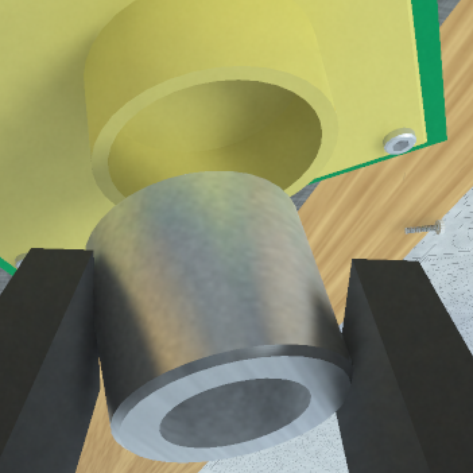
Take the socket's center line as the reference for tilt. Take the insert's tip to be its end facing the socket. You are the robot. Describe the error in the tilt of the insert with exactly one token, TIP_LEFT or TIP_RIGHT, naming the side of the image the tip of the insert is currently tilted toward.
TIP_LEFT

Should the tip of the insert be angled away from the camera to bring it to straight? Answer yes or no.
no

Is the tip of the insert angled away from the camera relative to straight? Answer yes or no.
yes

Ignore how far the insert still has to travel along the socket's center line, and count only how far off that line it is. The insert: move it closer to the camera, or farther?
Closer

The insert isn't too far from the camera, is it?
Yes, it is.

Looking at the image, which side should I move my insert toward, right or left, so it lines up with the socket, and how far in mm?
Right, 5.9 mm
